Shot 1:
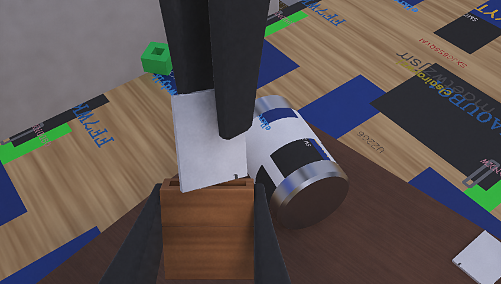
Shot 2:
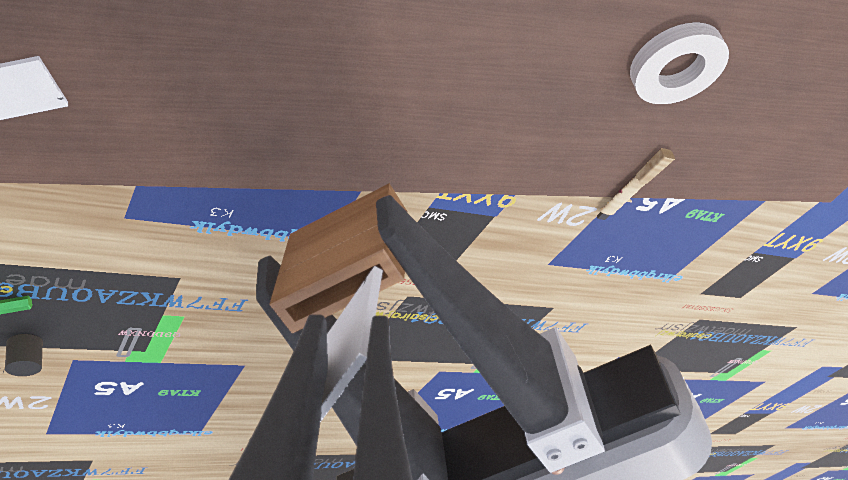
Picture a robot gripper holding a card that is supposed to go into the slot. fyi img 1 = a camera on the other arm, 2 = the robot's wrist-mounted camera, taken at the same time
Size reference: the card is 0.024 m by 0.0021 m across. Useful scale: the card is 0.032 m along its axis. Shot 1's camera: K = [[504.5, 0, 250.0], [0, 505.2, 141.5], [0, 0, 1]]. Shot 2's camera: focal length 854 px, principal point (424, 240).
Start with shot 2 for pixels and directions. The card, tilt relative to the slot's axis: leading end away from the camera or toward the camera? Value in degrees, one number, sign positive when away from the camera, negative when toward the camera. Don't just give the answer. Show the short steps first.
If it were straight, the card would be seen about 34° from end-on
It's seen about 36° from end-on
Its rear end leans 36 - 34 = 2° away from the camera, so its leading end points toward the camera
Final answer: -2
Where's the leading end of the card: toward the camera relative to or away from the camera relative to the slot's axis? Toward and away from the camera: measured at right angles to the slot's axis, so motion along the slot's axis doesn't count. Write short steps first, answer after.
Shot 2: leading end at (353, 303), slot at (336, 293)
Shot 1: leading end at (214, 183), slot at (207, 183)
Let g be the gap along the axis, d the offset away from shot 2's camera, and s the offset to the right in shot 2
s ≈ 4.4 mm
In shot 2 it looks 1.7 mm out along the axis: 0.55 g + 0.83 d - 0.02 s = 1.7
In shot 1 it looks -0.2 mm out along the axis: 0.92 g - 0.28 d - 0.28 s = -0.2
Solving: g = 1.5 mm, d = 1.2 mm
Final answer: Away
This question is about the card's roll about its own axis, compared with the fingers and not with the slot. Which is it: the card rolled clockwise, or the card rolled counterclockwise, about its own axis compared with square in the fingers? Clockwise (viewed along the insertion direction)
Clockwise
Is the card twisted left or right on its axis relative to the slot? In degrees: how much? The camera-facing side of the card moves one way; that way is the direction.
Left, 29 degrees
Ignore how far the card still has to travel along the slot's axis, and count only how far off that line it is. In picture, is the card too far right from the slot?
Yes
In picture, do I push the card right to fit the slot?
No
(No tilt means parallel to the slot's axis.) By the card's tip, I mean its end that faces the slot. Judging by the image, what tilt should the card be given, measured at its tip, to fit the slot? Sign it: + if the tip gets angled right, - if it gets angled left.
-2°
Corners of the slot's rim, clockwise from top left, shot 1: (170, 180), (246, 180), (245, 185), (168, 185)
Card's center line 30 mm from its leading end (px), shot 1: (208, 96)
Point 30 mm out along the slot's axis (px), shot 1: (205, 98)
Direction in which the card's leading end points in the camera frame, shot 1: [0.05, 0.95, 0.32]
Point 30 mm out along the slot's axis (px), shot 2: (322, 373)
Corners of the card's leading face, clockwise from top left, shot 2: (374, 265), (382, 269), (333, 339), (325, 335)
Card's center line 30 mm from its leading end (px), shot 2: (336, 388)
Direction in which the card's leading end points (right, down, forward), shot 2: [0.05, -0.52, 0.86]
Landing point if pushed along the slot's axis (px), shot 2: (354, 300)
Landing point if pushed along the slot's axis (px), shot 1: (214, 187)
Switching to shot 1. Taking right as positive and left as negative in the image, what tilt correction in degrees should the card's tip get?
-3°
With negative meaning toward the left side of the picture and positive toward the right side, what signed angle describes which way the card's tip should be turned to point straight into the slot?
-3°
